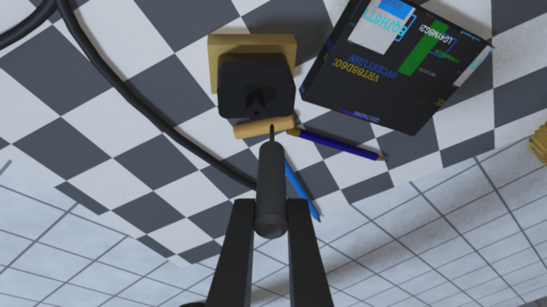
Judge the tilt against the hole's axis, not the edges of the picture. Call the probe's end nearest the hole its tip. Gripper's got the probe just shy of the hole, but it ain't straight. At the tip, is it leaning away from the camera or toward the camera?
Away

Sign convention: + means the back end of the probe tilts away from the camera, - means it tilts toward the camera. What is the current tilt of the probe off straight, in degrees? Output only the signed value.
-12

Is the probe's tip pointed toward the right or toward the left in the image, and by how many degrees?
Toward the right, 6°

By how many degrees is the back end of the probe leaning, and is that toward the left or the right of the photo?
6°, toward the left.

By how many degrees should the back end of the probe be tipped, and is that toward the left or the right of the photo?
6°, toward the right.

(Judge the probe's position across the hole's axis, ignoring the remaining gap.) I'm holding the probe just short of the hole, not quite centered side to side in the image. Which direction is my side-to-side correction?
Leftward.
